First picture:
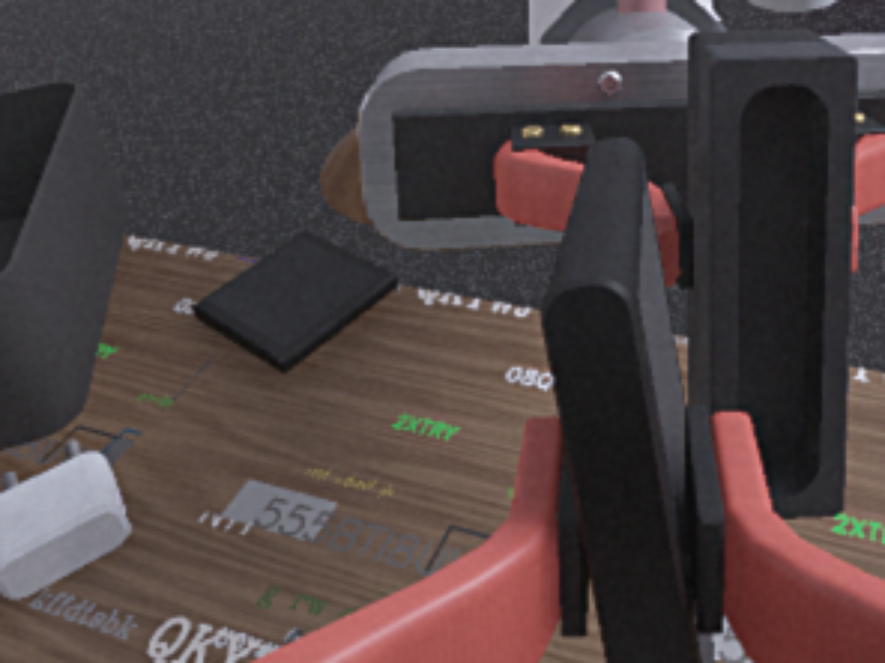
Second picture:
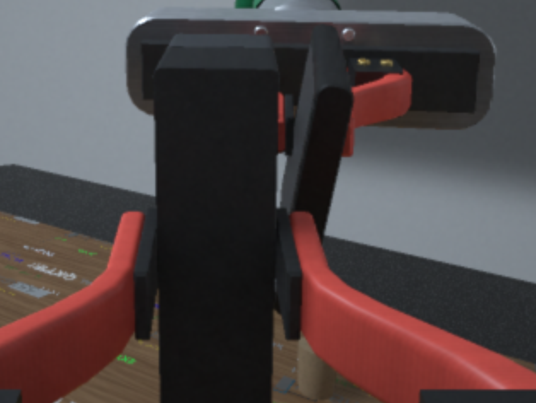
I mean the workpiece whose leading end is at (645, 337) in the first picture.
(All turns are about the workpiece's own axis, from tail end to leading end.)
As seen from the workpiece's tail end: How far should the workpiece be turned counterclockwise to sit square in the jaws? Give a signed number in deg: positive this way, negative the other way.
-8.7
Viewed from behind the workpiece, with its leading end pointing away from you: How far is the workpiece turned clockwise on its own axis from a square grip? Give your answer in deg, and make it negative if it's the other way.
-8.7
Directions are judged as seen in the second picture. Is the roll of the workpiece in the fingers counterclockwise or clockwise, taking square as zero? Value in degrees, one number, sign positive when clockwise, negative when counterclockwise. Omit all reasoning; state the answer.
+8.7
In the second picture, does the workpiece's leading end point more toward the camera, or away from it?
Toward
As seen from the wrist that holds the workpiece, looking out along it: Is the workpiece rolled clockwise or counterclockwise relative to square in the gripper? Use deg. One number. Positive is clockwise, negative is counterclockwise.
-8.7
